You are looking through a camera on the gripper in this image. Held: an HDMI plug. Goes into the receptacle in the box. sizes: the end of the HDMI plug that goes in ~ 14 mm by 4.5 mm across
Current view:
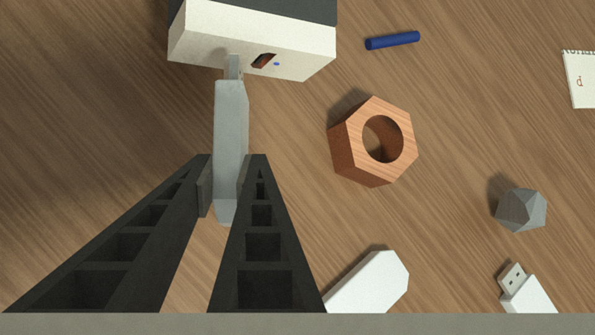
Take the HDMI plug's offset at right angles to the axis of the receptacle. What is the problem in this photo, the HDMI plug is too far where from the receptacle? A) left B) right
A
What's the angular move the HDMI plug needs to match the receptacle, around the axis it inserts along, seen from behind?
25 degrees clockwise
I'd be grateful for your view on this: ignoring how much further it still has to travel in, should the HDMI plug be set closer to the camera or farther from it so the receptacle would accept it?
farther
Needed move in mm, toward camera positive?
-13 mm
